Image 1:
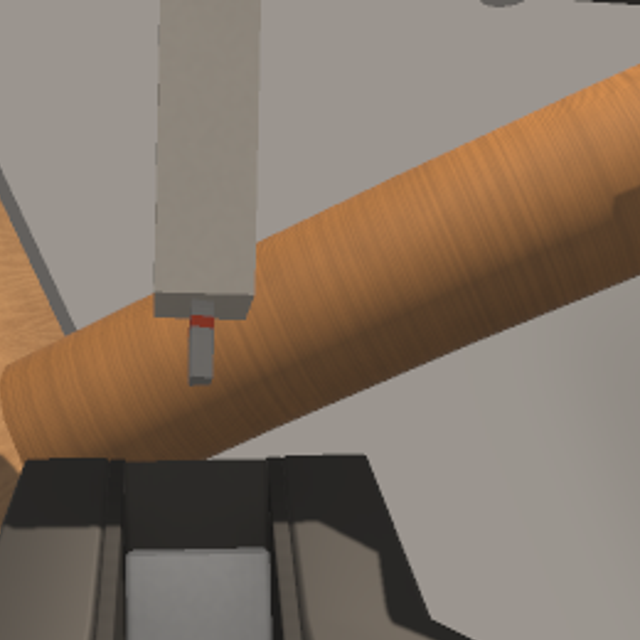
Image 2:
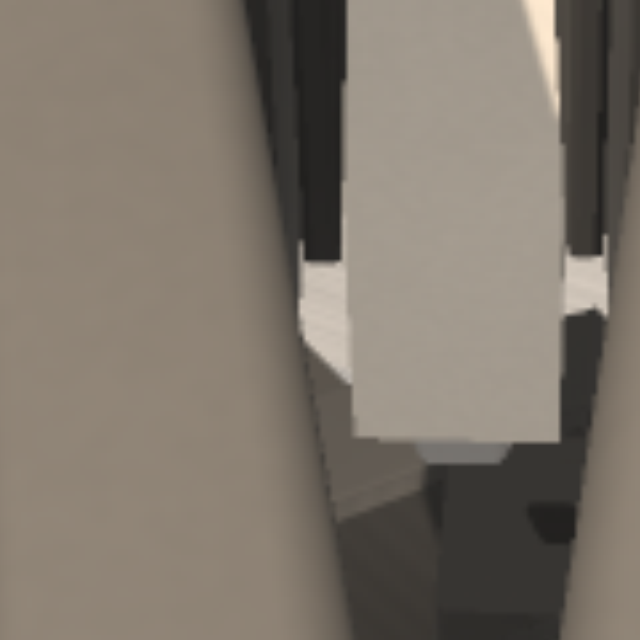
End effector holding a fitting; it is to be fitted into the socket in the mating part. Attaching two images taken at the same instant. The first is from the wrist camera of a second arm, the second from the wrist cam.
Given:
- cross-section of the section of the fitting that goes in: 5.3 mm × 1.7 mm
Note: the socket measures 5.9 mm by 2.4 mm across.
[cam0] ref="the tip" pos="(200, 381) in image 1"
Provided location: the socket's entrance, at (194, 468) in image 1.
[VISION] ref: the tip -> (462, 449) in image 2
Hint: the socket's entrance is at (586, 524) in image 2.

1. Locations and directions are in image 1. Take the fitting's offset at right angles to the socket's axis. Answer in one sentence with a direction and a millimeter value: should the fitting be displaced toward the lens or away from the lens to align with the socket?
It should be displaced 6 mm away from the lens.

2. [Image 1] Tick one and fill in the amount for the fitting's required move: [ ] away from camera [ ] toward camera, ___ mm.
Away from camera, 6 mm

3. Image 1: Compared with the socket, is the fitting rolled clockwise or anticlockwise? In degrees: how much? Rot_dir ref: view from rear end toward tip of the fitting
1° anticlockwise

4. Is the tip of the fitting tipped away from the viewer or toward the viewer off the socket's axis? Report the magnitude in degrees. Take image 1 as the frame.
0°

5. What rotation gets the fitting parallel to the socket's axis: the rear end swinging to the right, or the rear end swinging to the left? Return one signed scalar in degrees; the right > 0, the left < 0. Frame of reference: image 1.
-3

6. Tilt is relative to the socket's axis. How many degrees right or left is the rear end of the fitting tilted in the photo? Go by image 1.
3° right.
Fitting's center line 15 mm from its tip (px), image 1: (204, 178)
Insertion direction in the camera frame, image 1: [0.02, 1.00, 0.00]
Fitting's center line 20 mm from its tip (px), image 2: (457, 171)
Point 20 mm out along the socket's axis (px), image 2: (592, 245)
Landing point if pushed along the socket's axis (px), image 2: (463, 527)
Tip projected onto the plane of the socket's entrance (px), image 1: (202, 461)

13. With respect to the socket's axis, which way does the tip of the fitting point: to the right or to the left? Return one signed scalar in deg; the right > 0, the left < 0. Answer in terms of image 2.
0

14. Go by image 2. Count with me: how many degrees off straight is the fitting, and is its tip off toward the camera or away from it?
3 degrees, away from the camera.

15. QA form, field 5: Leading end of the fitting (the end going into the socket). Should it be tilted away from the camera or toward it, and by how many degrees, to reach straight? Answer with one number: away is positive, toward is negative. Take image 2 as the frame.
-3°
